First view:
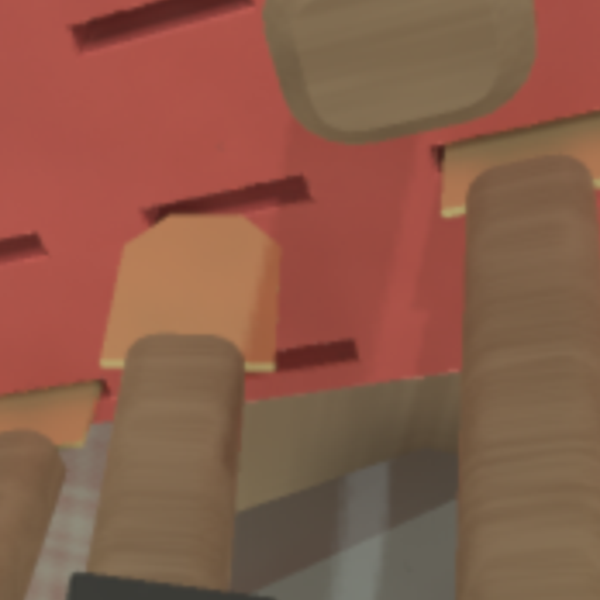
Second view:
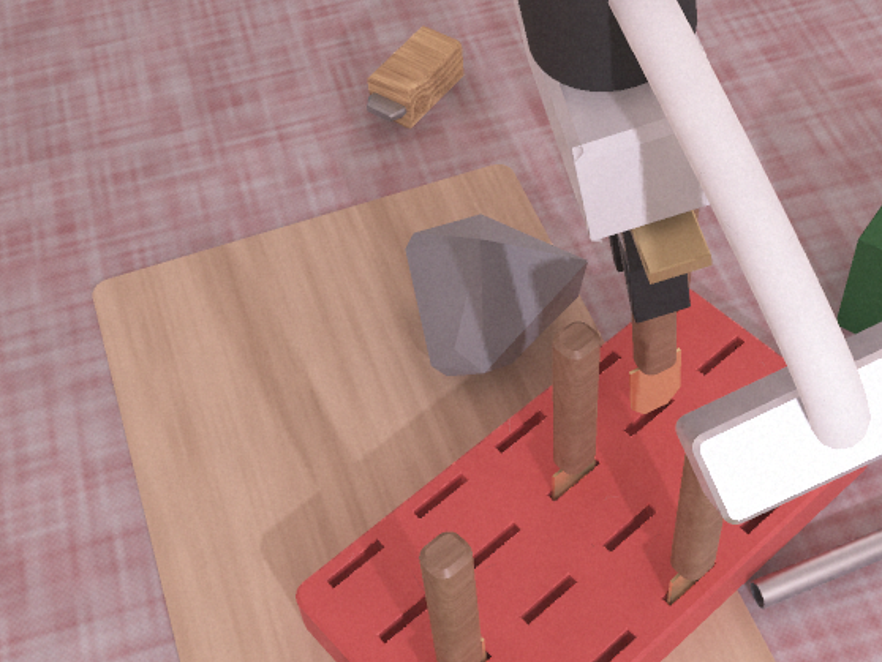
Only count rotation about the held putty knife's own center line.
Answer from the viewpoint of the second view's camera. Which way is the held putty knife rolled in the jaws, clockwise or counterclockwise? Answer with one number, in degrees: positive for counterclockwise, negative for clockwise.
12.9
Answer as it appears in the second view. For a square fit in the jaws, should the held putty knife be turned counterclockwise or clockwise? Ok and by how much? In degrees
clockwise, 12.9 degrees
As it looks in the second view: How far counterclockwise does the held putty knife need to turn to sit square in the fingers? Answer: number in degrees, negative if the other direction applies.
-12.9
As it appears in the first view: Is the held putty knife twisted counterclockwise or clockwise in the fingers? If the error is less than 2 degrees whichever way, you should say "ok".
counterclockwise
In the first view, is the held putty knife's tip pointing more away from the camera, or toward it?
away
